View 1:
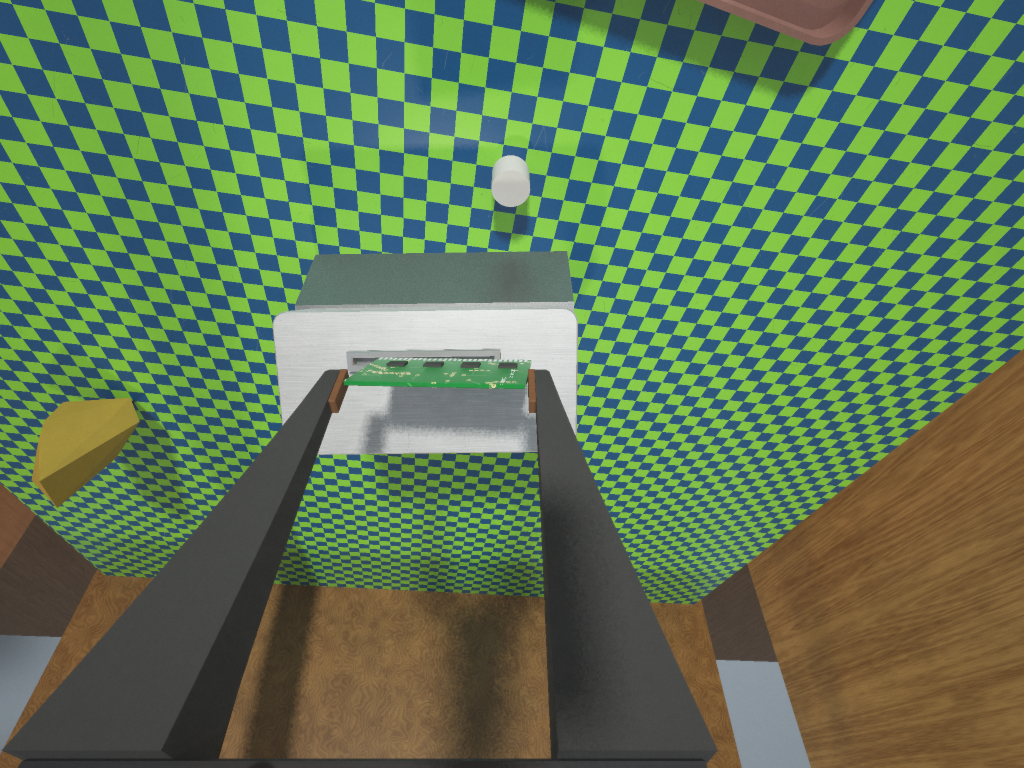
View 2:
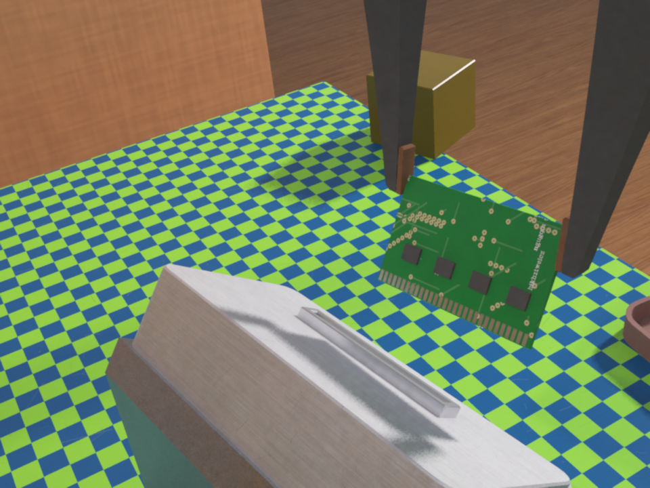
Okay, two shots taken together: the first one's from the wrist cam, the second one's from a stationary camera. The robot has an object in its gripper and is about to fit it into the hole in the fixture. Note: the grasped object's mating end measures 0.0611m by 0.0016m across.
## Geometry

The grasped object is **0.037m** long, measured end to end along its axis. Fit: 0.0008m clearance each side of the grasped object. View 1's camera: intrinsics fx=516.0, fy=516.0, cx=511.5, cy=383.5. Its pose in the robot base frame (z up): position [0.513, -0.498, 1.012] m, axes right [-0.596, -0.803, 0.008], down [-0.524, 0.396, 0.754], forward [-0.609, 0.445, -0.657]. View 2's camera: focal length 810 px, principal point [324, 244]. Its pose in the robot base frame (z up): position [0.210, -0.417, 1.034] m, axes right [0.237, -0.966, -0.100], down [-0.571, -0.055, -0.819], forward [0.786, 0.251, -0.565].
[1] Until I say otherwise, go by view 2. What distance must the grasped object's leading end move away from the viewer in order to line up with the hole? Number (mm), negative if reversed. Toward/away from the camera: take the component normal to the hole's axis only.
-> 6.7
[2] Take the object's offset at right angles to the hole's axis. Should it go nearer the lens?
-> No
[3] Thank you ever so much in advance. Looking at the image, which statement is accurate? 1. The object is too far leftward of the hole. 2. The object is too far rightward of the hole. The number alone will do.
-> 2
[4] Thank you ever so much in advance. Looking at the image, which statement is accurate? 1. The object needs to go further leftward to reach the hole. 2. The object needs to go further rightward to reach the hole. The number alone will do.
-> 1
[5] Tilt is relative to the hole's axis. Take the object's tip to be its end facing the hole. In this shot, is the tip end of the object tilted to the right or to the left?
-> It's tilted to the right.
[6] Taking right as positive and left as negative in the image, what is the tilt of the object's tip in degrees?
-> 7°
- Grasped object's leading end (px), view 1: [454, 360]
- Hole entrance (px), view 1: [423, 360]
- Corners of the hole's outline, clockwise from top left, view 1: [352, 358], [493, 356], [493, 363], [353, 365]
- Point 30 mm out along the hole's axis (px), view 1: [410, 371]
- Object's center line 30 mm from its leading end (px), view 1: [437, 379]
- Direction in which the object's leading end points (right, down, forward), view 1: [0.09, -0.26, 0.96]
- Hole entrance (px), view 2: [375, 352]
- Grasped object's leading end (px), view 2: [448, 311]
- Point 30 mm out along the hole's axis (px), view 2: [412, 269]
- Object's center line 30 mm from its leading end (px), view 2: [477, 220]
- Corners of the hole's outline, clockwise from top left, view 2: [311, 310], [317, 311], [449, 401], [443, 401]
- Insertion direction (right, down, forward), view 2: [-0.39, 0.91, 0.14]
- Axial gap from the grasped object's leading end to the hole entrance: 23.3 mm
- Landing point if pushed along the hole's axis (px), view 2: [417, 378]
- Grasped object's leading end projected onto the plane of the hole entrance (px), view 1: [460, 353]
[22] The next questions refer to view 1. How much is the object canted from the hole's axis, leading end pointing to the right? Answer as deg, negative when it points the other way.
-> 5
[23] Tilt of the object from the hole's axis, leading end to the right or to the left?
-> Right
